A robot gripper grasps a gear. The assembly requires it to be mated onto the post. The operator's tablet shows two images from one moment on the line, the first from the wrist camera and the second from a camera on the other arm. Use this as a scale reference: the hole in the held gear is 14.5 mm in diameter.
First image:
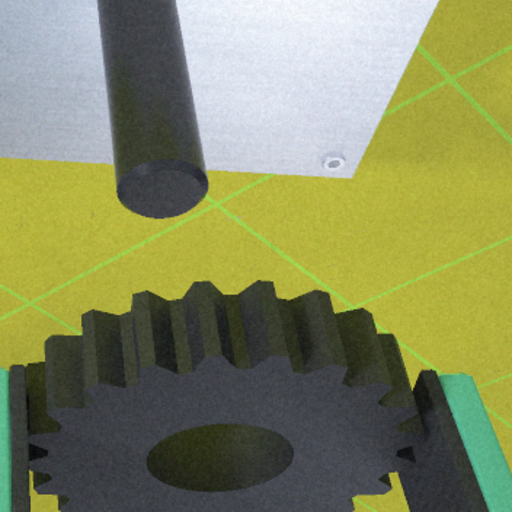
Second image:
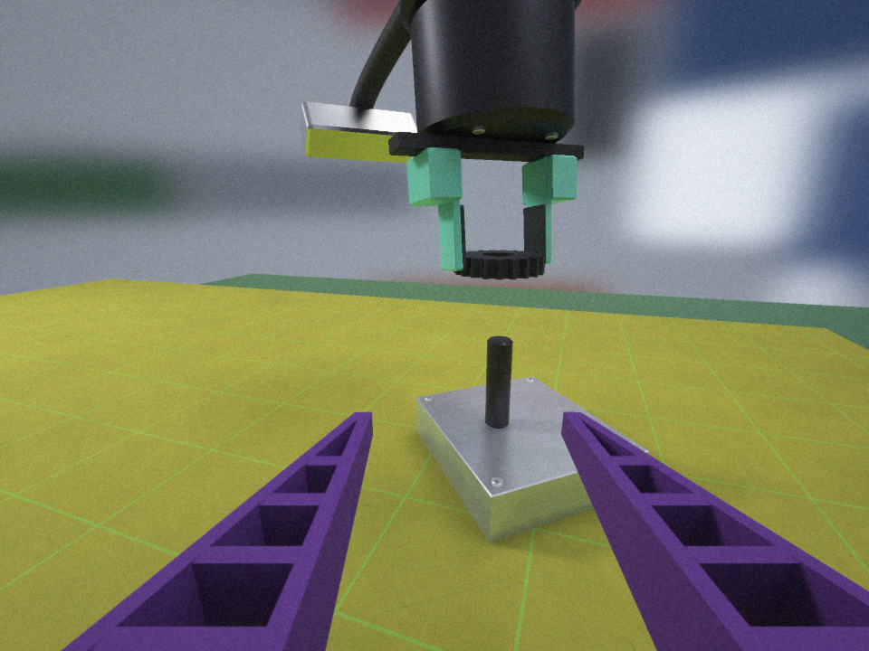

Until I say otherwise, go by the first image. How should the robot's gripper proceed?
Move the gear 1.9 mm to the left and 4.3 mm further from the camera. Then slide it straight on.
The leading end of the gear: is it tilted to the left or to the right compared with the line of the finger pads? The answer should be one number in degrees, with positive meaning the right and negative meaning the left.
0
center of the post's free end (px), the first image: [163, 194]
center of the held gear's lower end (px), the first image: [208, 388]
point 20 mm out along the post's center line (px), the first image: [182, 333]
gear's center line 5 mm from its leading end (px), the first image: [215, 433]
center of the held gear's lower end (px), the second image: [498, 272]
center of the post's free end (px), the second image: [500, 339]
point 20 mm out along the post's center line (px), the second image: [501, 295]
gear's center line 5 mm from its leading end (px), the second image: [498, 260]
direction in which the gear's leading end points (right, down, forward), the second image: [0.01, 0.96, 0.28]
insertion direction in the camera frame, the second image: [0.01, 0.96, 0.28]
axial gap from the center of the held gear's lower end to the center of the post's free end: 29.5 mm
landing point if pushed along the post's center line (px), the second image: [495, 336]
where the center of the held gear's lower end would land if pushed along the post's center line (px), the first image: [175, 171]
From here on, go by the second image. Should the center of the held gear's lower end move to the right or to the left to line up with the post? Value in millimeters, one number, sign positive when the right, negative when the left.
1.9
